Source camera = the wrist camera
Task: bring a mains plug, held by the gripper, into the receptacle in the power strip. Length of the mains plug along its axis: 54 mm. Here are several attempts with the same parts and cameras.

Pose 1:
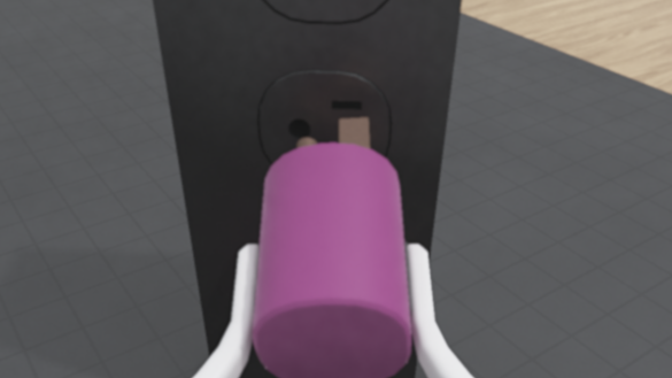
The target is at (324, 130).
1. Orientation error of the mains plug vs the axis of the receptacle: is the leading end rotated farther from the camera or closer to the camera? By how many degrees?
14.6° closer
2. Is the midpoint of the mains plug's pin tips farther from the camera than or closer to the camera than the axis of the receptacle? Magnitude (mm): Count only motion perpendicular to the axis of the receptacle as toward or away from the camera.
0 mm
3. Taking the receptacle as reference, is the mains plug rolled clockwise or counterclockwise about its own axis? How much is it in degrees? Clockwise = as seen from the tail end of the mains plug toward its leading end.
4.4° counterclockwise
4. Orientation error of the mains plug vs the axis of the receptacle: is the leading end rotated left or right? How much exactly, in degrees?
4.5° left
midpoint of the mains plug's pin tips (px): (332, 142)
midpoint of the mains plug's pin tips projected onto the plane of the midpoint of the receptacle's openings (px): (334, 130)
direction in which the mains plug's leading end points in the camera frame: [0.00, -0.81, 0.59]

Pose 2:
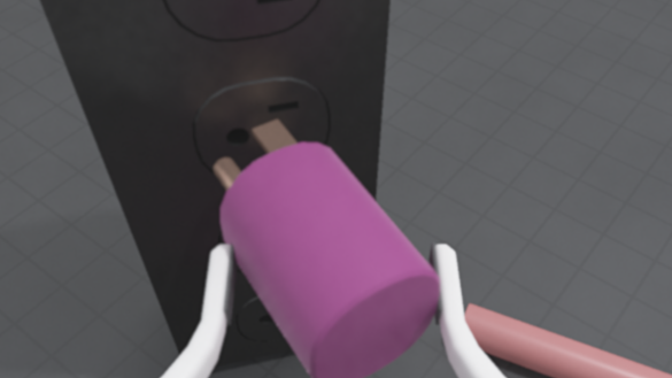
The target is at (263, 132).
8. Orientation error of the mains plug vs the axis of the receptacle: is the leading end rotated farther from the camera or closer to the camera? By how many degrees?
1.9° closer
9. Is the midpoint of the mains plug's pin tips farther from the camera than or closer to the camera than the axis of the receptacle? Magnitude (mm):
0 mm
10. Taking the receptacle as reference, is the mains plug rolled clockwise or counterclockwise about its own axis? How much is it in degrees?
0.2° clockwise
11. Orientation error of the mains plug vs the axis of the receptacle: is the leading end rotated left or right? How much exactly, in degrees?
16.7° left
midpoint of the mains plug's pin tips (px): (246, 155)
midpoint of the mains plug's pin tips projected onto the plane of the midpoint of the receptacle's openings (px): (242, 138)
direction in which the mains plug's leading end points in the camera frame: [-0.51, -0.69, 0.50]

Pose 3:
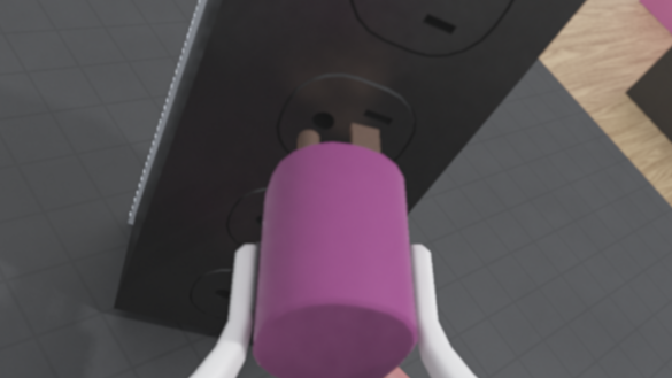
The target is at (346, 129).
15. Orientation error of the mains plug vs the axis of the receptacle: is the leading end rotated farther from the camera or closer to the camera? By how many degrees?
0.0°
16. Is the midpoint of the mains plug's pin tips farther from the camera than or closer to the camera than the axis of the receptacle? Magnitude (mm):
1 mm closer
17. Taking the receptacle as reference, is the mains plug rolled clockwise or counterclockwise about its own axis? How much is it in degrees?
6.6° counterclockwise
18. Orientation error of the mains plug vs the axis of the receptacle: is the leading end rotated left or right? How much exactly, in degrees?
0.0°
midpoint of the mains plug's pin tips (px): (333, 142)
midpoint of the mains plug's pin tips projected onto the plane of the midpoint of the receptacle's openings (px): (333, 125)
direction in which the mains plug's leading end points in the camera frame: [0.00, -0.81, 0.59]

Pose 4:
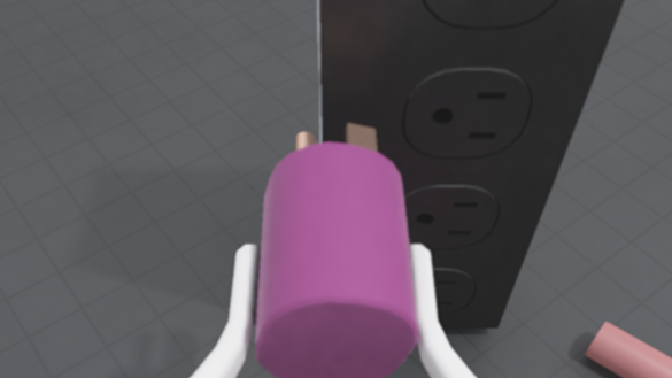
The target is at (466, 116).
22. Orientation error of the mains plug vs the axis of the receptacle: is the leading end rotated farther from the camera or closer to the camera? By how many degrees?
0.4° farther
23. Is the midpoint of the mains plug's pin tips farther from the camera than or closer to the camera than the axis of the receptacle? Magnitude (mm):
11 mm closer
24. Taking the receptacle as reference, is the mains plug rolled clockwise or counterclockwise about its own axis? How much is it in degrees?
15.9° clockwise
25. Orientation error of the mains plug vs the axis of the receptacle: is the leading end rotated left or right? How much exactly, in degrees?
1.1° left
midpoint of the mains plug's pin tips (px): (330, 143)
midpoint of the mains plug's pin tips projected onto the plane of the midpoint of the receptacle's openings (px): (330, 97)
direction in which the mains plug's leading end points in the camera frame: [-0.02, -0.80, 0.60]

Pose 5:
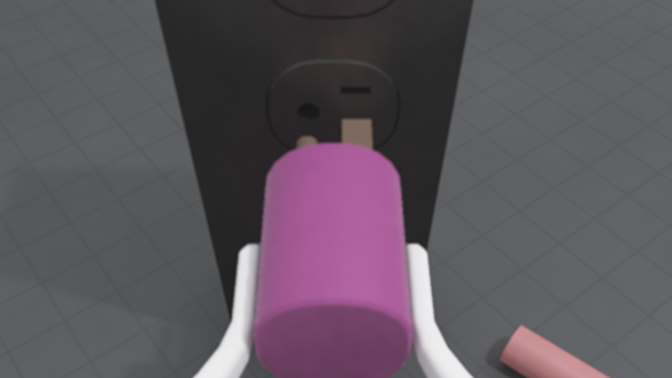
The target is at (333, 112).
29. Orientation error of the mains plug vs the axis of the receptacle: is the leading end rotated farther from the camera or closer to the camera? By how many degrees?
0.0°
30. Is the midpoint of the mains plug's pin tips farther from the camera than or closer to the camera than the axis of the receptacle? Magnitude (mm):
0 mm
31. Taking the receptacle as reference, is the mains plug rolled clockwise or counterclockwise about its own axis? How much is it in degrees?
0.0°
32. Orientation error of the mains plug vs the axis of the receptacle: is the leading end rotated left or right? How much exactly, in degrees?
0.0°
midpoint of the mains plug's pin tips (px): (333, 142)
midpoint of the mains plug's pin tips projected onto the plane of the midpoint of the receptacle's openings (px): (333, 112)
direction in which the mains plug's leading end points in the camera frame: [0.00, -0.81, 0.59]

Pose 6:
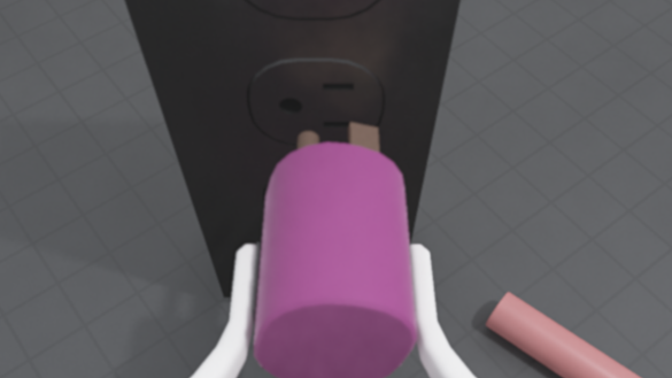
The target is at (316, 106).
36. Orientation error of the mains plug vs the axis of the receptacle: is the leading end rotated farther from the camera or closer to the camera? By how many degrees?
8.1° farther
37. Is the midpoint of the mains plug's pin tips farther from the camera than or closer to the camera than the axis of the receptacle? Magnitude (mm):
2 mm farther
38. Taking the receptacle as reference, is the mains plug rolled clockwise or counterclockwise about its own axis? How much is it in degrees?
14.8° clockwise
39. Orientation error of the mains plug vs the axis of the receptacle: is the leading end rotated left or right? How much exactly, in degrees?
0.1° right
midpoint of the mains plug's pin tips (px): (333, 142)
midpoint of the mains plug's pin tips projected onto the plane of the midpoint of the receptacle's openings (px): (333, 113)
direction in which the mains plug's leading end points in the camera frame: [0.00, -0.81, 0.59]

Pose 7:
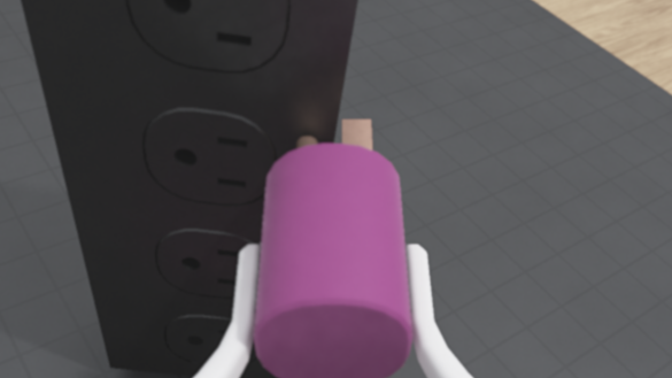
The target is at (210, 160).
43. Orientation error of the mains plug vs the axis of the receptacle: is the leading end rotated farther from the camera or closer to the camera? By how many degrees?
3.3° closer
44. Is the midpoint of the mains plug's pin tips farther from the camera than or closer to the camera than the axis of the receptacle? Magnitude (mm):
12 mm closer
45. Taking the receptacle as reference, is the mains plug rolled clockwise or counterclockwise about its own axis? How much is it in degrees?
7.4° counterclockwise
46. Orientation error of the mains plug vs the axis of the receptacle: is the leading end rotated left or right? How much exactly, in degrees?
2.8° left
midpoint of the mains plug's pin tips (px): (333, 142)
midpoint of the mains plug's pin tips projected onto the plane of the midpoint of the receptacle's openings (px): (333, 140)
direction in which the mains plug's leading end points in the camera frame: [0.00, -0.81, 0.59]

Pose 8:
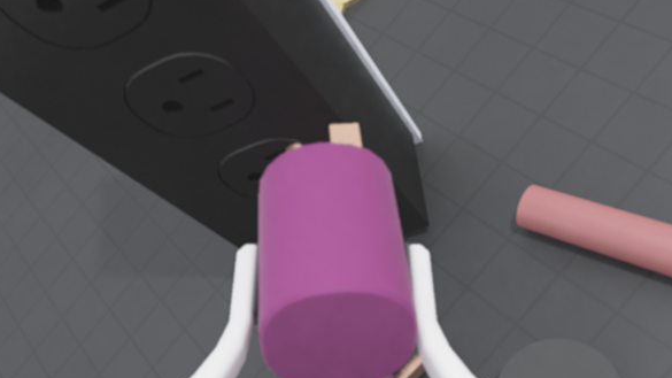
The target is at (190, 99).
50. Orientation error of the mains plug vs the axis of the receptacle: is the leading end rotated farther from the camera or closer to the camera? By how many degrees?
14.5° farther
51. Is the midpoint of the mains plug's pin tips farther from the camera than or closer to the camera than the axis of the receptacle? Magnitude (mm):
9 mm closer
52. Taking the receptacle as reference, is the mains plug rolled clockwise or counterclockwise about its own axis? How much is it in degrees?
27.7° clockwise
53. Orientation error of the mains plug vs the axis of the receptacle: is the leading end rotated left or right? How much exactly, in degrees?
2.4° right
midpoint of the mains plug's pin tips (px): (321, 149)
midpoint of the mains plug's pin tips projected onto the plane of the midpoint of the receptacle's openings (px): (312, 69)
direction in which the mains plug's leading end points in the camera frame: [-0.07, -0.76, 0.64]
